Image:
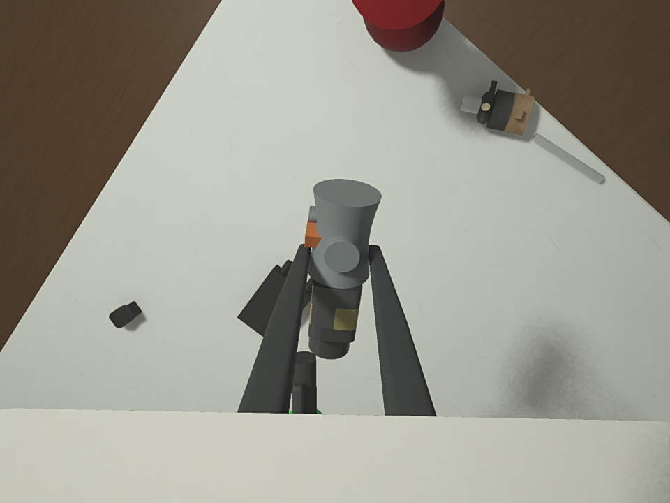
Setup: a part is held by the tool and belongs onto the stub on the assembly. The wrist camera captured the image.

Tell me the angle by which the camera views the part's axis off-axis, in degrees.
51°
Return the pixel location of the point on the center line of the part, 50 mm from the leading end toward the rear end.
(340, 252)
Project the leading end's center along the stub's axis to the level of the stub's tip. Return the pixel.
(328, 357)
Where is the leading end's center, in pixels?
(328, 346)
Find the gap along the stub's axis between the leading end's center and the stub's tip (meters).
0.0059 m
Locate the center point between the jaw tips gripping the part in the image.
(339, 247)
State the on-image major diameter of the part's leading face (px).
41 px
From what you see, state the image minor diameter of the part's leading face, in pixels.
26 px
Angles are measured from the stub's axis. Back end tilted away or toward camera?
toward
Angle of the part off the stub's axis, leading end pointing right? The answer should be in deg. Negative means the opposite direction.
-5
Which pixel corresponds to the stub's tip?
(303, 357)
